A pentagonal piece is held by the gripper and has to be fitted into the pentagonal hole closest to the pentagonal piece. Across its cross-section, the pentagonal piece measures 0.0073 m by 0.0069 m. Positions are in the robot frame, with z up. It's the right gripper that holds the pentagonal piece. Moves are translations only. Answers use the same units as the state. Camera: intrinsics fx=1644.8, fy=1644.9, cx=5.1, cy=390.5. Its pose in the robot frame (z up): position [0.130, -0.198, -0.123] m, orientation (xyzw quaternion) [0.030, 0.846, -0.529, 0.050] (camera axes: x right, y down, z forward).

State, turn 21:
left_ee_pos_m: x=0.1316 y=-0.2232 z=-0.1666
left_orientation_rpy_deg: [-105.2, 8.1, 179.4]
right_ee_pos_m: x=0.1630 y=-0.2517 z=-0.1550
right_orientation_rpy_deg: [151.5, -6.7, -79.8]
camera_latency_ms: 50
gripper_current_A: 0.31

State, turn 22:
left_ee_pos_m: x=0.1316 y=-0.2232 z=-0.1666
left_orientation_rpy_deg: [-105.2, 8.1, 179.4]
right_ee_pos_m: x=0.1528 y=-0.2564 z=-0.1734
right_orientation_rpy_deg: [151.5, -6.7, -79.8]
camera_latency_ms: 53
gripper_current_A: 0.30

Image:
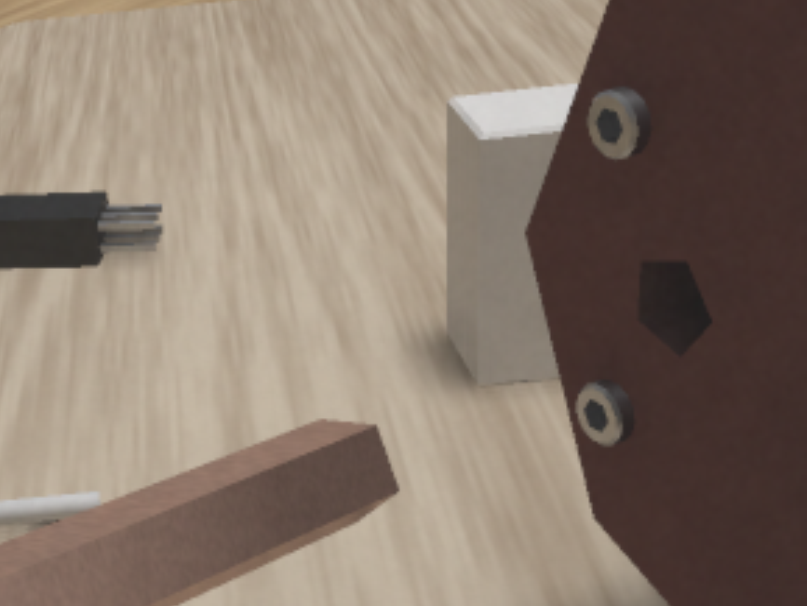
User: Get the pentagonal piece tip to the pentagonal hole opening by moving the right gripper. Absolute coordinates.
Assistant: x=0.1271 y=-0.2709 z=-0.1708
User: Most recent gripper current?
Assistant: 0.30 A
